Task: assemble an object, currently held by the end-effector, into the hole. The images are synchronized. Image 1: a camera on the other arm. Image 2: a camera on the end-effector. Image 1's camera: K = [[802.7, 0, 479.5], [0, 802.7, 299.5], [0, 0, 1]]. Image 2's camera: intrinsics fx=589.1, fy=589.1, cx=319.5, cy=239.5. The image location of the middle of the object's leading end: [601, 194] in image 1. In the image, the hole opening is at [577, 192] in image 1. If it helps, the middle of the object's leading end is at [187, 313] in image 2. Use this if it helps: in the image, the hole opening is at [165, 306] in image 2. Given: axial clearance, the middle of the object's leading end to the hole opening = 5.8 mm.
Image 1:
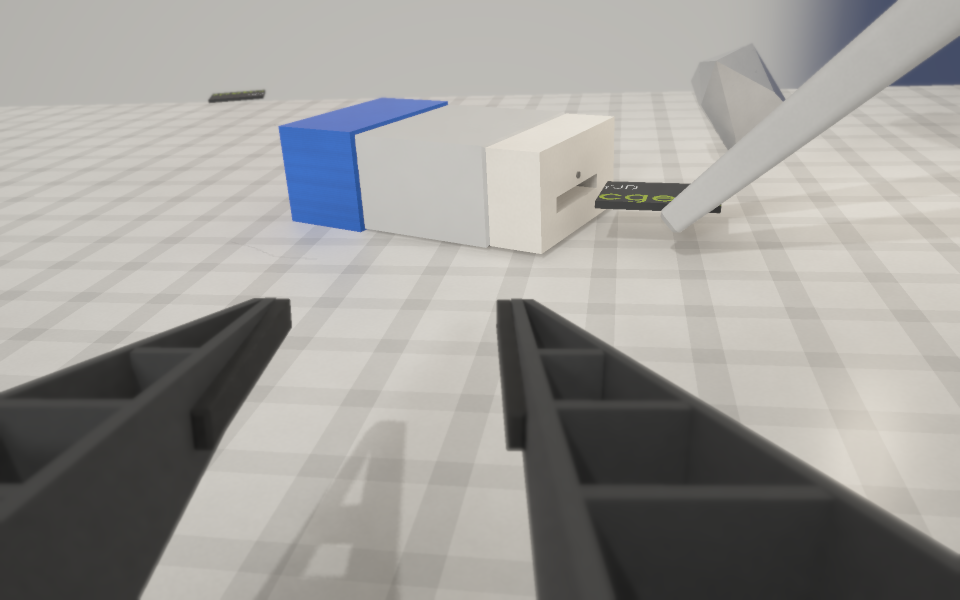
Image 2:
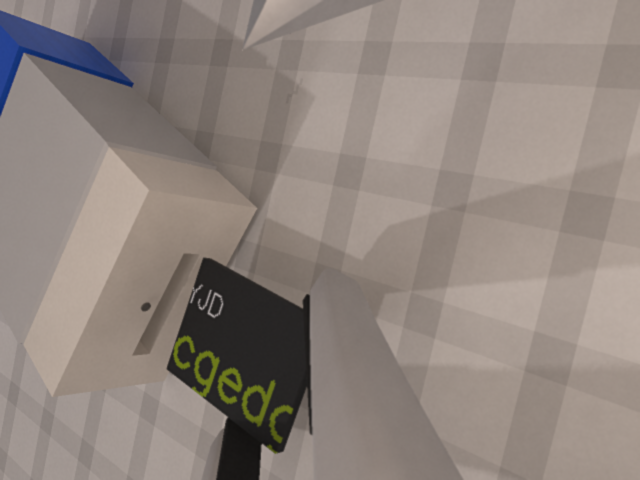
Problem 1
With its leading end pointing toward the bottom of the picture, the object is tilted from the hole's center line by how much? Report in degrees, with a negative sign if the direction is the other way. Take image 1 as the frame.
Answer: 4
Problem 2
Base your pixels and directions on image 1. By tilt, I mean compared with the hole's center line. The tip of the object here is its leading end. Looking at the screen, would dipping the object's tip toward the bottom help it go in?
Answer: No
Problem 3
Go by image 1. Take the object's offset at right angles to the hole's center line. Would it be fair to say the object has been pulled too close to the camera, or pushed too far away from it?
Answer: pushed
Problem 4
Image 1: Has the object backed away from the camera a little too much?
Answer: Yes
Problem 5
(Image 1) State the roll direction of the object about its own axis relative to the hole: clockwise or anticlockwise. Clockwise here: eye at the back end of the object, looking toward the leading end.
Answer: clockwise
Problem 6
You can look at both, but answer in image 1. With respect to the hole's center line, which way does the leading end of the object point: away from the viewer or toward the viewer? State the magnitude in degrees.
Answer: 15° toward
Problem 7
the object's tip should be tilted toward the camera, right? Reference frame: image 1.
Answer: no
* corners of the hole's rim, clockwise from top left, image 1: [556, 197], [597, 173], [596, 188], [556, 213]
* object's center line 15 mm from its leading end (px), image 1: [656, 196]
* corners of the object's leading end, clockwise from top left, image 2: [202, 256], [210, 258], [173, 368], [165, 368]
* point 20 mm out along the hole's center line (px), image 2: [218, 372]
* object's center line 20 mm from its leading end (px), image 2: [255, 357]
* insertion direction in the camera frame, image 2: [-0.63, -0.56, 0.54]
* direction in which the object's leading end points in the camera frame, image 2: [-0.74, -0.32, 0.59]
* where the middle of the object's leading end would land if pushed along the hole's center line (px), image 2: [173, 295]
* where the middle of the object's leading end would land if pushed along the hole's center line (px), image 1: [581, 192]
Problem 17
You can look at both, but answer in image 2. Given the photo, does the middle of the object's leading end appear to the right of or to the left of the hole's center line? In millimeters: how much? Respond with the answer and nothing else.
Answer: 2.5 mm right
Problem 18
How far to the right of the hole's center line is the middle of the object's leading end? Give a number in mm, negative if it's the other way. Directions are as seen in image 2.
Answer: 2.5
